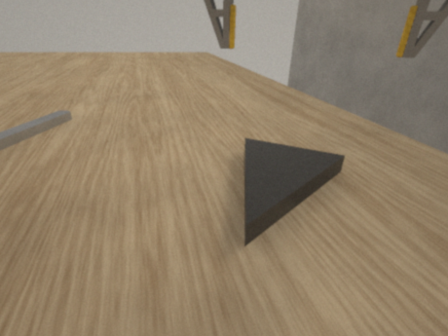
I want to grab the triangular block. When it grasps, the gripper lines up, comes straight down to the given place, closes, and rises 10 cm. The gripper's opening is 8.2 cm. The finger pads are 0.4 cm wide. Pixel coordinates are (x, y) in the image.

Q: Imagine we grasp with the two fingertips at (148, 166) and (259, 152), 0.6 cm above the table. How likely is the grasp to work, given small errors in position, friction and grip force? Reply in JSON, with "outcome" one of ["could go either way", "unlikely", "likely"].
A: {"outcome": "unlikely"}
